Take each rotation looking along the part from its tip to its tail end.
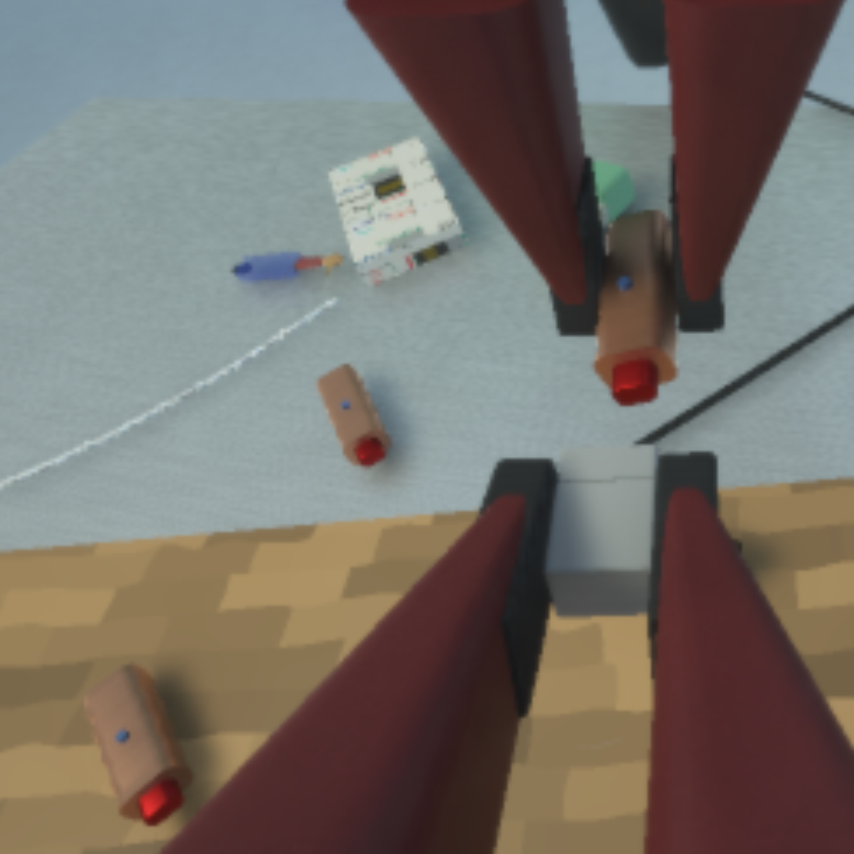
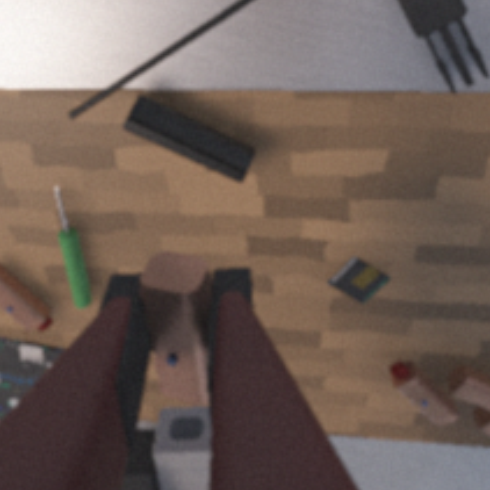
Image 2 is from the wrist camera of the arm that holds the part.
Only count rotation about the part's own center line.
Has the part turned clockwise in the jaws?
No
